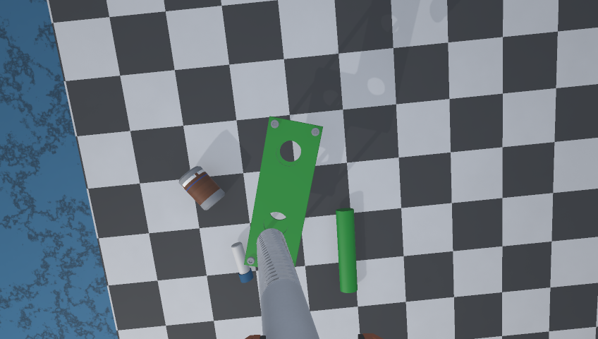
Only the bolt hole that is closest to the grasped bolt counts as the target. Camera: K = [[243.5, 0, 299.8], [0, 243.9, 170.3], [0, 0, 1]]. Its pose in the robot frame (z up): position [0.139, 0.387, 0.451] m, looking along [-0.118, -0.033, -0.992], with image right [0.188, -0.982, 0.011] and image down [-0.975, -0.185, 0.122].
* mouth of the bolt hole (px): (275, 224)
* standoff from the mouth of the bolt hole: 37.6 mm
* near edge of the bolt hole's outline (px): (279, 212)
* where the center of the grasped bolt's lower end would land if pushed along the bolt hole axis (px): (275, 223)
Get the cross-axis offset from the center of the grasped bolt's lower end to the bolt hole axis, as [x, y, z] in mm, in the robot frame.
[-0.7, -0.5, 0.0]
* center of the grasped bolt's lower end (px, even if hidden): (270, 241)
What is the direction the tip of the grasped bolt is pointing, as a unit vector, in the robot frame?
[-0.03, 0.19, -0.98]
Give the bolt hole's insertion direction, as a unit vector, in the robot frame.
[0.00, 0.00, -1.00]
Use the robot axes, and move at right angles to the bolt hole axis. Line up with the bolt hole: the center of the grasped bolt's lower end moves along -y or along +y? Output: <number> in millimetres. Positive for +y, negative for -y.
-0.5
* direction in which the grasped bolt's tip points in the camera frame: [-0.20, -0.12, 0.97]
